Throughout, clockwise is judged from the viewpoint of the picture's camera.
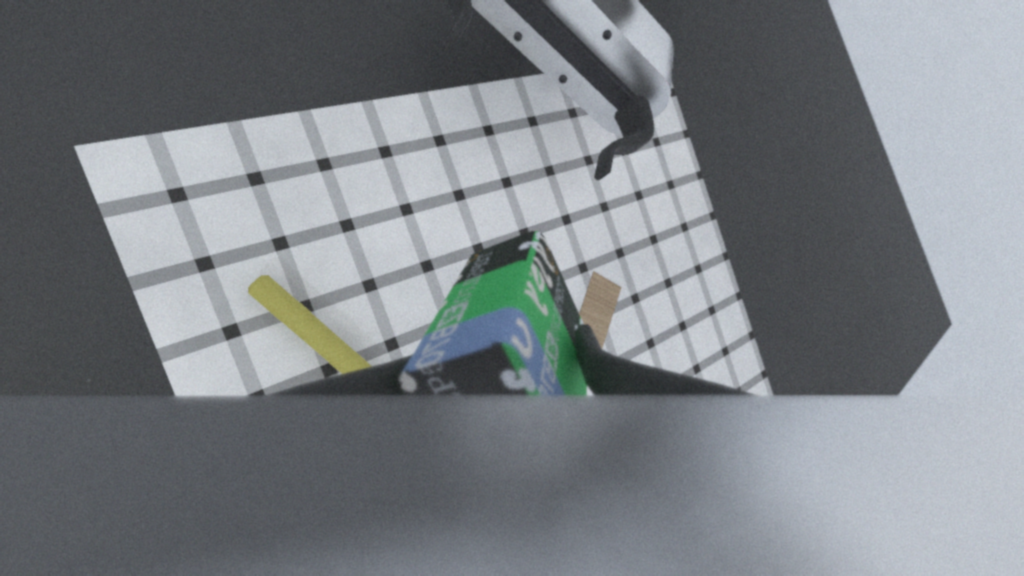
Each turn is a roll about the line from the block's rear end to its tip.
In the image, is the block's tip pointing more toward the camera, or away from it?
away

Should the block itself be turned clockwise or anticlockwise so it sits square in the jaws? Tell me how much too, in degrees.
clockwise, 25°
